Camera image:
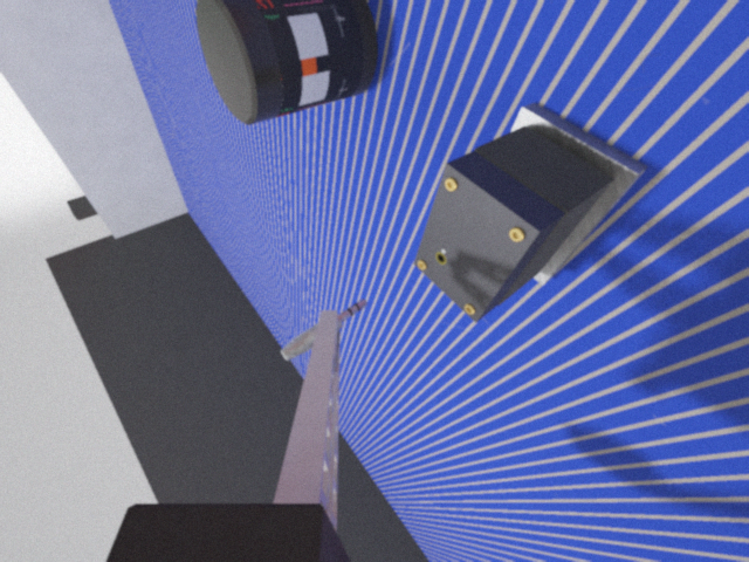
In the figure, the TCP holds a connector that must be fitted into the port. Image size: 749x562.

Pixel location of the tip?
(365, 301)
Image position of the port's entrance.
(440, 258)
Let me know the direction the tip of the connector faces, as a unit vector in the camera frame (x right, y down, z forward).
[0.76, -0.48, 0.45]
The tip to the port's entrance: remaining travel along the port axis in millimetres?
41 mm
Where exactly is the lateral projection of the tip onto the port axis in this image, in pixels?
(370, 303)
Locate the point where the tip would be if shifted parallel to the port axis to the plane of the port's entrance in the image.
(435, 258)
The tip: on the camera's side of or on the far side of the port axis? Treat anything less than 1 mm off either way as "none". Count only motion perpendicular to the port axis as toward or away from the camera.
Far side
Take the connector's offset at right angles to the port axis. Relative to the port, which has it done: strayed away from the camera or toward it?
away
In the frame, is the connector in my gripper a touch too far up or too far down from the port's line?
up
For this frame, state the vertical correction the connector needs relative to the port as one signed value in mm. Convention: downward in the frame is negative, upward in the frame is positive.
-1 mm
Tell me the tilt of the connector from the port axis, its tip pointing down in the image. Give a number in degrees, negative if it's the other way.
-1
